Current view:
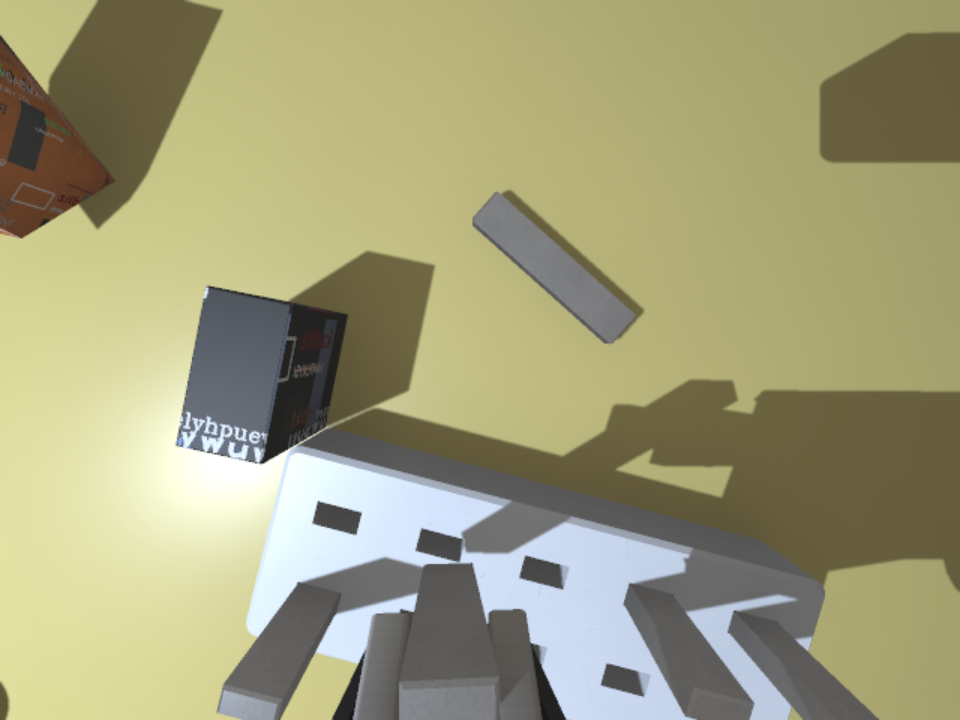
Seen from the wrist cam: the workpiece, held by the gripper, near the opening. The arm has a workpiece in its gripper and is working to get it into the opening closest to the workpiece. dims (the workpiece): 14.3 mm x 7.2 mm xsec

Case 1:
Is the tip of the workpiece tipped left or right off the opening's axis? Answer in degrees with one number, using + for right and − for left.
-2
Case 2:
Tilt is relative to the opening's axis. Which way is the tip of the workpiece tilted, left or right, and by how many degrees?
Left, 2 degrees
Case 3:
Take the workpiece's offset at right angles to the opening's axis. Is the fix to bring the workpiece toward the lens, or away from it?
Toward the lens, 2 mm.
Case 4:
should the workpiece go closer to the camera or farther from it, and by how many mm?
closer to the camera, 2 mm
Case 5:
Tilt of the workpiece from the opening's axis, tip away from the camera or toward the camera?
away
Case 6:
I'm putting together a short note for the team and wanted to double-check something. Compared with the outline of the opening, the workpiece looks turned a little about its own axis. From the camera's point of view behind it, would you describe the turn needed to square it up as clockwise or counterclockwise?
Clockwise
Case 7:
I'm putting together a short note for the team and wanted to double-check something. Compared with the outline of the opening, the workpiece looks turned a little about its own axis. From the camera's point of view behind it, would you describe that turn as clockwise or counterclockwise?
Counterclockwise
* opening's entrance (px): (440,545)
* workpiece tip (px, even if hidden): (448,576)
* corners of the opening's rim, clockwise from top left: (421,528), (465,539), (459,562), (415,550)
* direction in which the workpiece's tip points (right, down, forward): [-0.06, 0.22, 0.97]
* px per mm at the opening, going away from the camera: 3.0
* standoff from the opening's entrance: 14 mm
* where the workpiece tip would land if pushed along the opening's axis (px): (451,553)
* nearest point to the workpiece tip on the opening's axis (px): (436,567)
